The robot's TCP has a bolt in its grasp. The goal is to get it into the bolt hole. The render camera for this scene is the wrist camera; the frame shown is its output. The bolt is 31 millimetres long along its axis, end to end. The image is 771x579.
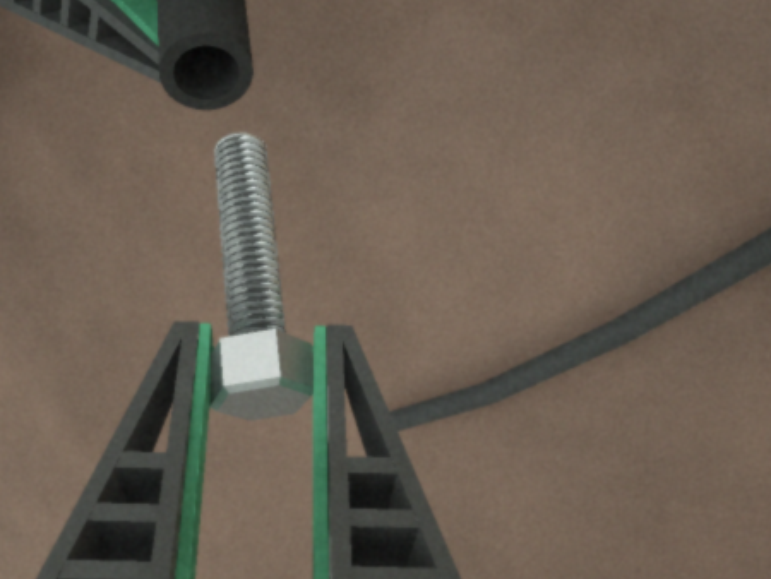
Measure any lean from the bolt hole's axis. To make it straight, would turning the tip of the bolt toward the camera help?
No
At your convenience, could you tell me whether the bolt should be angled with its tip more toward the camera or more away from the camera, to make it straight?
Away
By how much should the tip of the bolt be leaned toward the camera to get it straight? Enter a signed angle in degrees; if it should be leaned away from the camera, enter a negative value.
-7.8°
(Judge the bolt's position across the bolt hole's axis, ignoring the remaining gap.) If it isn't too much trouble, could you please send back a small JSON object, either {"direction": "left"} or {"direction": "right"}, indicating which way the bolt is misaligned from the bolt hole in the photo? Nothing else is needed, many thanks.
{"direction": "right"}
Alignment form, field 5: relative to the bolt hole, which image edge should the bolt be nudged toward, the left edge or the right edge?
Left edge
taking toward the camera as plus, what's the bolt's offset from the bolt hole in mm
-5.9 mm
